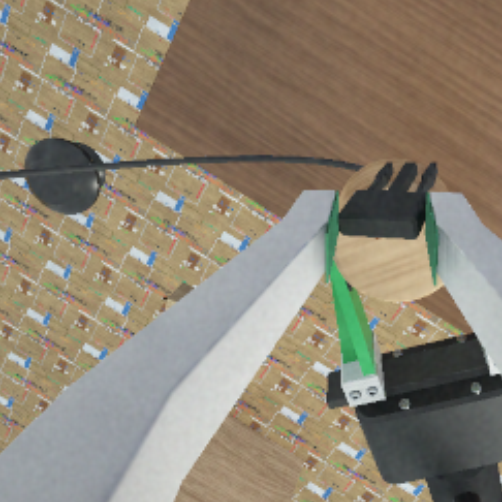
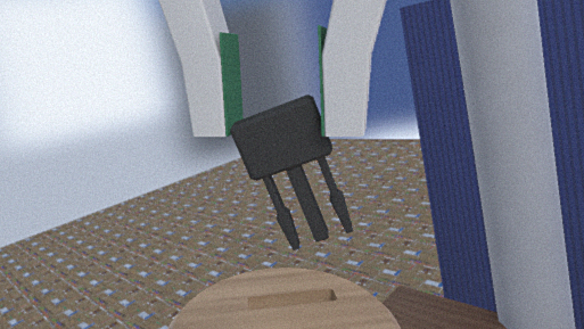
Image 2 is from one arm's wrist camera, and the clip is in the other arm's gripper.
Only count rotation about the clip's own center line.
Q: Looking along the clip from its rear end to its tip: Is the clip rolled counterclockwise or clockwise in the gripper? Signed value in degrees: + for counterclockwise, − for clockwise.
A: 10

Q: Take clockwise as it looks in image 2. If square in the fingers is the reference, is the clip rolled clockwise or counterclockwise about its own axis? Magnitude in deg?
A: 10° counterclockwise

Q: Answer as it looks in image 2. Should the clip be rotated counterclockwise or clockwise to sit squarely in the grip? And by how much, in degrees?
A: 10° clockwise

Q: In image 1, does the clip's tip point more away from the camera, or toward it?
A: away

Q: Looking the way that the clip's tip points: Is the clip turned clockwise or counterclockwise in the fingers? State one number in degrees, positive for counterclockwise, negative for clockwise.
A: 10
